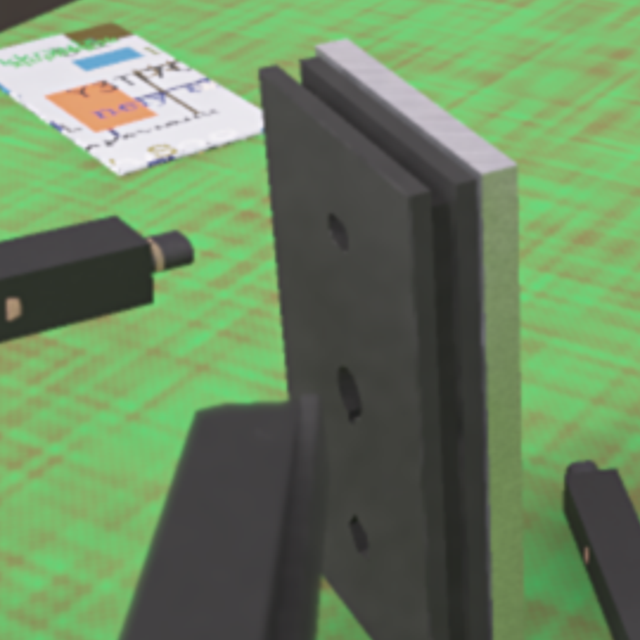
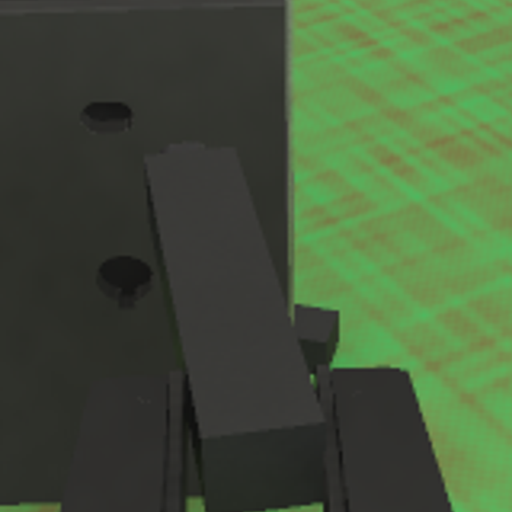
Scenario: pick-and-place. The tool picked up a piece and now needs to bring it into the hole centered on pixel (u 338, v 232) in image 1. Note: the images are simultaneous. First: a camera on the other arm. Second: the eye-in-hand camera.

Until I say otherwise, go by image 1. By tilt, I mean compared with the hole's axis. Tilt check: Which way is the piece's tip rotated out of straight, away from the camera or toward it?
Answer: The tip is rotated 9° away from the camera.

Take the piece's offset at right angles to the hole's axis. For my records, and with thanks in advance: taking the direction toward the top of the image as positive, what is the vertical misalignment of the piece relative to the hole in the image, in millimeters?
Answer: +3 mm

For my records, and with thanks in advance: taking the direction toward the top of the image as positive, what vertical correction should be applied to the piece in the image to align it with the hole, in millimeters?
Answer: -3 mm

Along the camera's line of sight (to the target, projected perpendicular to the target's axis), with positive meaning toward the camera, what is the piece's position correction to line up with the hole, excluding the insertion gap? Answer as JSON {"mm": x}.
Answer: {"mm": -15}
